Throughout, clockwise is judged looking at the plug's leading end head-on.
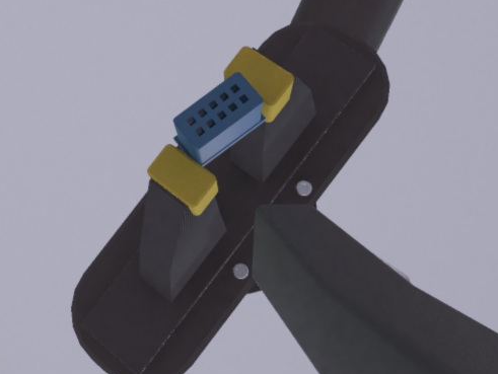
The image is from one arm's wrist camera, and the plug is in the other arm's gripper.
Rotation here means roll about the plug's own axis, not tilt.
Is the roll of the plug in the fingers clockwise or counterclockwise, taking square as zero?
clockwise
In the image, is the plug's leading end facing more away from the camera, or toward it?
toward
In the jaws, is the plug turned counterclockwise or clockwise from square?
clockwise
